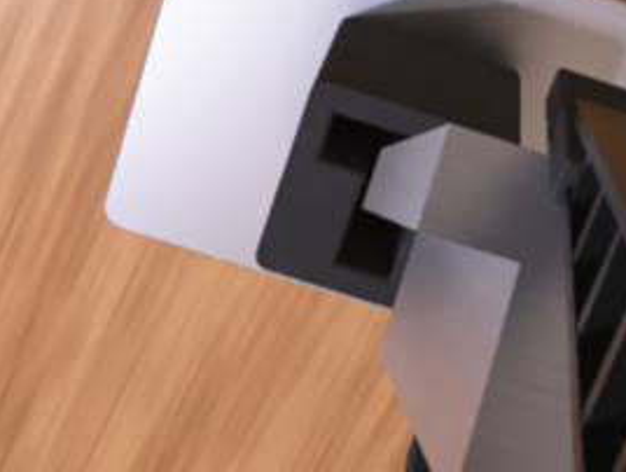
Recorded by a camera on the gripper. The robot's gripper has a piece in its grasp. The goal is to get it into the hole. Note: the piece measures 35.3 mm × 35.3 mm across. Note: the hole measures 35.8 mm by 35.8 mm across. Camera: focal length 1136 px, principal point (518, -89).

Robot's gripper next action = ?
Swing the piece's tail end 6° left and 29° farther from the camera, pivoting on its tip. Shift the piece 13 mm left and 13 mm farther from the camera. Then slide it straight in.

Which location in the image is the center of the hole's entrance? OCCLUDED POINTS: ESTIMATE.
(386, 207)

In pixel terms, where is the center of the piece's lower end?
(440, 268)

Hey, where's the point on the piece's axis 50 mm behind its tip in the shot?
(480, 293)

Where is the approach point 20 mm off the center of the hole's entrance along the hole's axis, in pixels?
(375, 255)

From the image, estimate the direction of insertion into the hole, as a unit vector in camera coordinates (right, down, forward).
[0.00, -0.25, 0.97]

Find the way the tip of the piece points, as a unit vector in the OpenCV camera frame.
[-0.18, 0.23, 0.96]

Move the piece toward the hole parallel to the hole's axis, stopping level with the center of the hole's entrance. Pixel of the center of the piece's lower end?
(452, 165)
